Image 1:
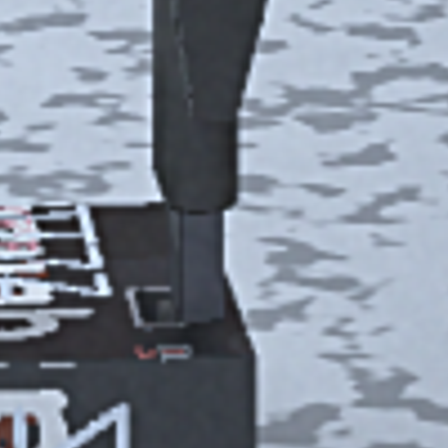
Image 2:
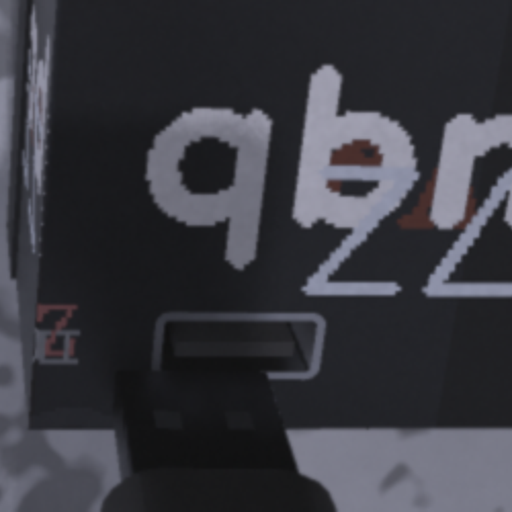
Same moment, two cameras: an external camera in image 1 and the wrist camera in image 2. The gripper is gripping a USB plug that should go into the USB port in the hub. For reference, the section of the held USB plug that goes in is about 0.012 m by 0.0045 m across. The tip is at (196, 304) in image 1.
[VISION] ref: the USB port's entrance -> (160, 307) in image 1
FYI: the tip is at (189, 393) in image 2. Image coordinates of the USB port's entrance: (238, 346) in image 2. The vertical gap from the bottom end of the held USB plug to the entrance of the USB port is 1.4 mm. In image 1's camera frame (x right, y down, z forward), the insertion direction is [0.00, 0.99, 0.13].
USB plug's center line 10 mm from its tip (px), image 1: (195, 209)
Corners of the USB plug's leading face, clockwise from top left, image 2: (115, 368), (267, 370), (262, 418), (111, 416)
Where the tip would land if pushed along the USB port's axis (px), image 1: (196, 318)
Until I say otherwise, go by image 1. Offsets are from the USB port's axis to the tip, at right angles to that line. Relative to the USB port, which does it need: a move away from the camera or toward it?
away
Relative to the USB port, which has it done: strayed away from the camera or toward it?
toward
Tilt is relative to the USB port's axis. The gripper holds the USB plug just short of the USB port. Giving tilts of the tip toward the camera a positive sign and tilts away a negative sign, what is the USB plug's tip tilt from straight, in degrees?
-2°
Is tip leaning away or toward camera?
away
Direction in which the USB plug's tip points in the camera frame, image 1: [0.00, 0.99, 0.17]
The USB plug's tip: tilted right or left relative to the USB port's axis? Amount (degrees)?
0°
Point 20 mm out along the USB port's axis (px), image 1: (159, 117)
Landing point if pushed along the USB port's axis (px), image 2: (186, 381)
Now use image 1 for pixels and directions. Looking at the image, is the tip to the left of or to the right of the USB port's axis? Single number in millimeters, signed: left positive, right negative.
-3.6
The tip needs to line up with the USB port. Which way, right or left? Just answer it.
Left
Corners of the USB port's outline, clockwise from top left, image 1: (132, 290), (178, 289), (189, 324), (142, 326)
